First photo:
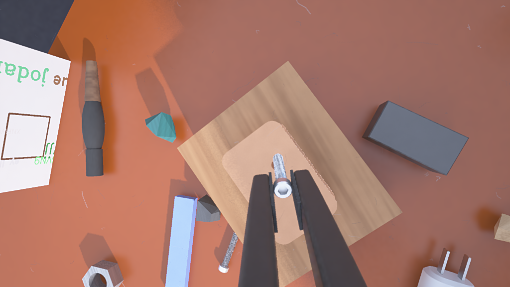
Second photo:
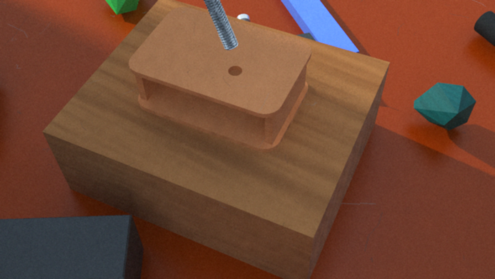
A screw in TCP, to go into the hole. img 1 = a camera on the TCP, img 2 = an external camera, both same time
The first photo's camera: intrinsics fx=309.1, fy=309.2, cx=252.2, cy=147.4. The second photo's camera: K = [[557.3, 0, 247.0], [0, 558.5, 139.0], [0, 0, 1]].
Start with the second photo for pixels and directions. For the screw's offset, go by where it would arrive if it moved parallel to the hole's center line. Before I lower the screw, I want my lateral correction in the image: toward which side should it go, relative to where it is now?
The right.

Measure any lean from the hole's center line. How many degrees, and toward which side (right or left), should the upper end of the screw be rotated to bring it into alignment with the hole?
18° to the right

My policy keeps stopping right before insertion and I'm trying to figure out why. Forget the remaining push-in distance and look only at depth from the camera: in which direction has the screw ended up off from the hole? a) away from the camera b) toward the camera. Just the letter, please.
b

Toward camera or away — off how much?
5.9 mm toward the camera.

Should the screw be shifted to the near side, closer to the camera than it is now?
No

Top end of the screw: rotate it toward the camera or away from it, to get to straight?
Toward

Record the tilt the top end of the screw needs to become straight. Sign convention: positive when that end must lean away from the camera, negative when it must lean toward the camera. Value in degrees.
-15°
